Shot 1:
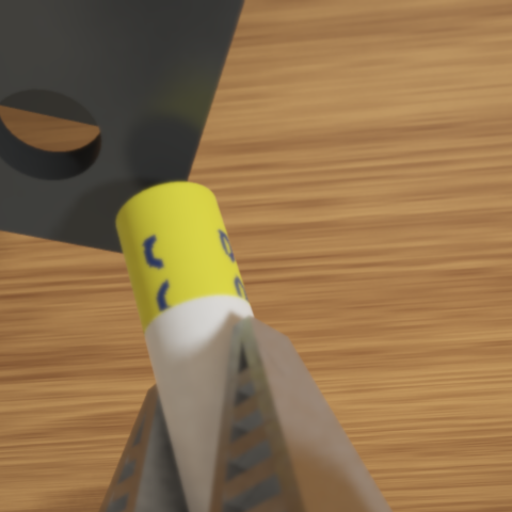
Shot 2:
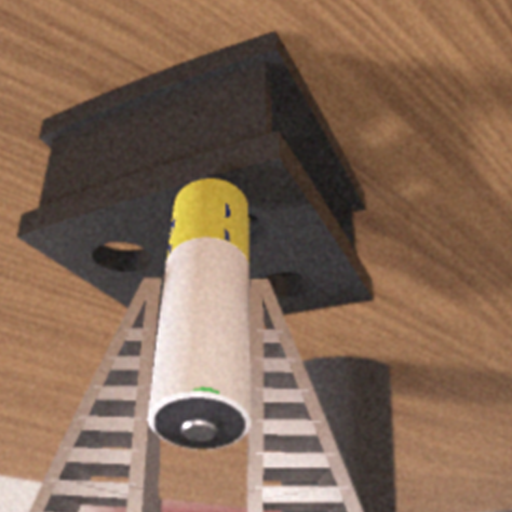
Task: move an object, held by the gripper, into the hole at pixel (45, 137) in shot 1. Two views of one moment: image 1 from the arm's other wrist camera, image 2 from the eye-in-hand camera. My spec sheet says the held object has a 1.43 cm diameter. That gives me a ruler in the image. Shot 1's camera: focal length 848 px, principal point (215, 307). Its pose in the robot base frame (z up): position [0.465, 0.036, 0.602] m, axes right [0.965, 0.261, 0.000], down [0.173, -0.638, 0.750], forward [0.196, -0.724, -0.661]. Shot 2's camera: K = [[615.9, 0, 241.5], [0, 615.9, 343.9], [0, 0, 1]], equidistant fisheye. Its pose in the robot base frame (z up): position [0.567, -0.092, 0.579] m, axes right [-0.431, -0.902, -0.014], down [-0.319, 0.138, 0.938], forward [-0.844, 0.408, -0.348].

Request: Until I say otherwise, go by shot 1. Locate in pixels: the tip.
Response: (165, 211)
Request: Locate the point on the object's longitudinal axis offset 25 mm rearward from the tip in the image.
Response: (212, 372)
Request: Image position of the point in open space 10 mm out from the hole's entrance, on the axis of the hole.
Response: (34, 185)
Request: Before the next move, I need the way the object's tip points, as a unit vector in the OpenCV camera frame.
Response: [-0.26, -0.86, 0.44]
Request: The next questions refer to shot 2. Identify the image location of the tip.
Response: (211, 208)
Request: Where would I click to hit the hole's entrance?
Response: (234, 230)
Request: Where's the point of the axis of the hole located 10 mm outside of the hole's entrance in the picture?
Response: (233, 269)
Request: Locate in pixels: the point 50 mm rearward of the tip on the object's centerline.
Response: (199, 425)
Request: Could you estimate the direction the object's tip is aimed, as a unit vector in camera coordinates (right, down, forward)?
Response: [0.00, -0.75, 0.66]
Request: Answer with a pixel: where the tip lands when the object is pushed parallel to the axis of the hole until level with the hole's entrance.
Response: (212, 184)
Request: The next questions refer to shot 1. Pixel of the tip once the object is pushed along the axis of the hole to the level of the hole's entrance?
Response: (167, 184)
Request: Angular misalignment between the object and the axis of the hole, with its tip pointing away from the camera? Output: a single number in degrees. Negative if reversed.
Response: -11
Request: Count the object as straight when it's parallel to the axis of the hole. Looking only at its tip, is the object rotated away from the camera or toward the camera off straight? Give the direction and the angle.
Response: Toward the camera, 11°
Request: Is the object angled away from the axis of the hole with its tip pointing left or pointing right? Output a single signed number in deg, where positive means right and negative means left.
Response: -18
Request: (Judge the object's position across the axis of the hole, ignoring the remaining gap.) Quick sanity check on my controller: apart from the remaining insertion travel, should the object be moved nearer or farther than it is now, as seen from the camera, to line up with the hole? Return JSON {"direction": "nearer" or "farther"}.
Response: {"direction": "nearer"}
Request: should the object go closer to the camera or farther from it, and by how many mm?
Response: closer to the camera, 5 mm
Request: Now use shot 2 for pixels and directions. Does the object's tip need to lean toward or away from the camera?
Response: It needs to lean toward the camera.
